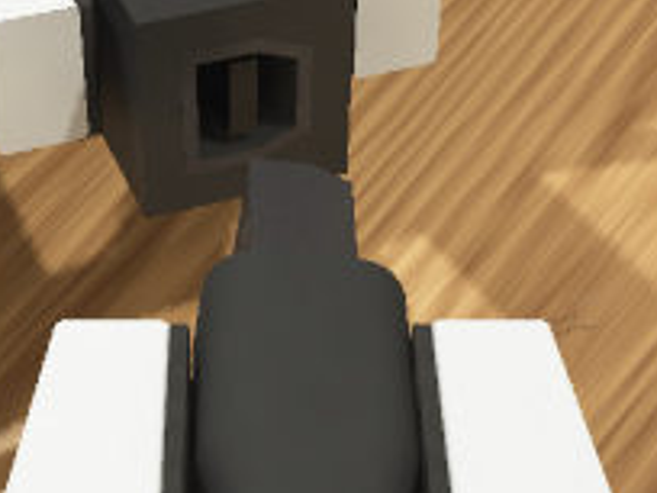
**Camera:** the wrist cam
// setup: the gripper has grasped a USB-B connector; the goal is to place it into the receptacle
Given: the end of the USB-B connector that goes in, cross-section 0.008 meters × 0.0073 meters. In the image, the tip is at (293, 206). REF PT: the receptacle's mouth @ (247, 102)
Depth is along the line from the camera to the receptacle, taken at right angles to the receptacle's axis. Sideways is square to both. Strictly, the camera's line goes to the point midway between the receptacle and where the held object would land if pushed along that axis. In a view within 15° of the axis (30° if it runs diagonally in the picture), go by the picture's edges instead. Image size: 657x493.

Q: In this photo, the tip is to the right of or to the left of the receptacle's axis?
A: Left
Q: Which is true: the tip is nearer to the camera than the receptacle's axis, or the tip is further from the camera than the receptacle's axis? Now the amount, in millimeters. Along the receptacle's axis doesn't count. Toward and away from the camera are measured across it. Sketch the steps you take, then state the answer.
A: Tip at (293, 206), receptacle at (247, 102)
Gap along the axis ≈ 12.0 mm
Pushed straight in, it lands at (235, 115)
Its miss has a component of 3.8 px further from the camera
Scale that way ≈ 10.41 px/mm
Offset = 3.8 / 10.41 = 0.4 mm
Final answer: 0.4 mm further
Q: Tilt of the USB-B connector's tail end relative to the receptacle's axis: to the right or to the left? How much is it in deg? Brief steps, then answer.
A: Tip at (293, 206)
20 mm back along its center line: (299, 408)
If it were straight, that would be at (411, 392)
The difference has a component of 102.1 px to the left
At about 16.31 px/mm, that's 102.1 / 16.31 = 6.3 mm
Its tail end leans asin(6.3 / 20) = 18° that way, so its tip points to the right
Final answer: 18° left
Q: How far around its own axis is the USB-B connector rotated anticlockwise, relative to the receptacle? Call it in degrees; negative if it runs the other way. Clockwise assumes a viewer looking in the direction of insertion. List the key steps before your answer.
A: Across its tip, its midline runs from (241, 201) to (345, 212)
Matched to the receptacle, that would run from (241, 207) to (345, 206)
So it's rolled about 8° clockwise
Final answer: -8
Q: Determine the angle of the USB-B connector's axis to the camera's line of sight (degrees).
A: 38
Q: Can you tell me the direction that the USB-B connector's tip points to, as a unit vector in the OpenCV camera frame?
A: [0.05, -0.65, 0.76]
